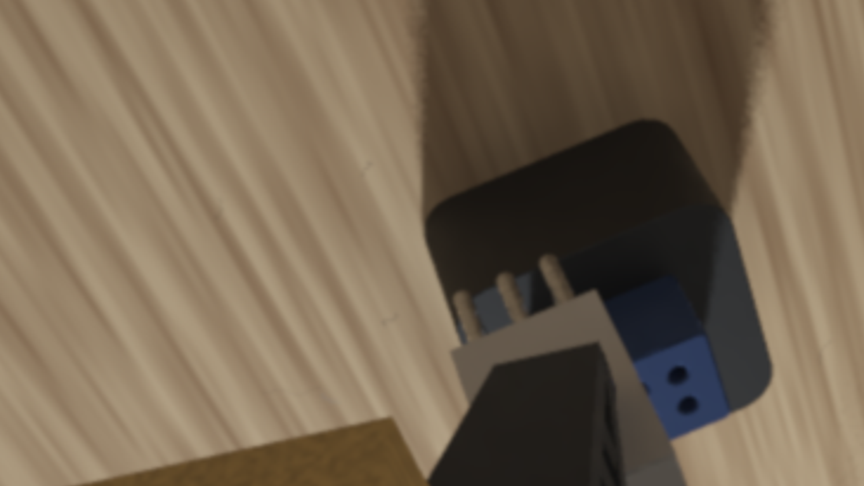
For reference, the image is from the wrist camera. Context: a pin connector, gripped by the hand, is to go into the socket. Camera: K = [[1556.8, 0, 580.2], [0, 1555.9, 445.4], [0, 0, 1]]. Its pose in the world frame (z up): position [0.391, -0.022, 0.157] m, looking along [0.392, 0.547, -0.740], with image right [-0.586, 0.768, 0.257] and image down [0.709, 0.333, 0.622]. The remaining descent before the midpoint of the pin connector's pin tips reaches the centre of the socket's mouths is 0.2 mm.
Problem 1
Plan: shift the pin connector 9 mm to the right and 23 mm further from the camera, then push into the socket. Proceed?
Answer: Yes. It's already straight, so go ahead.

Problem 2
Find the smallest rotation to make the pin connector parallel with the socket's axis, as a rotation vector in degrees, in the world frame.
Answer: [0, 0, 0]

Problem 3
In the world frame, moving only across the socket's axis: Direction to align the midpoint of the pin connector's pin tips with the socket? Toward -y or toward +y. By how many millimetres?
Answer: 24 mm +y

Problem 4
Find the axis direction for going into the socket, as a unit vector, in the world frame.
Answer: [0.00, 0.00, -1.00]

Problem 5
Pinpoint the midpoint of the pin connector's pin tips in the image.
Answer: [512, 297]

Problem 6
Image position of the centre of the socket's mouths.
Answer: [644, 406]

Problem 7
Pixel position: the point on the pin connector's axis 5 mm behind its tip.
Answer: [523, 323]

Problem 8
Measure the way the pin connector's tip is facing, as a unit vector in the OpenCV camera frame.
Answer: [-0.26, -0.62, 0.74]

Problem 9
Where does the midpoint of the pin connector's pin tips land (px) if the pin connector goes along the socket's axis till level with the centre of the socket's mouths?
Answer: [512, 296]

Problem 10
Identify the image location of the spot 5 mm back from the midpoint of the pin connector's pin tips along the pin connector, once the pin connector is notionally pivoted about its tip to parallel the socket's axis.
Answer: [523, 323]

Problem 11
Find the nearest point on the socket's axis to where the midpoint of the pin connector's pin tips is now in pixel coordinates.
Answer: [645, 407]
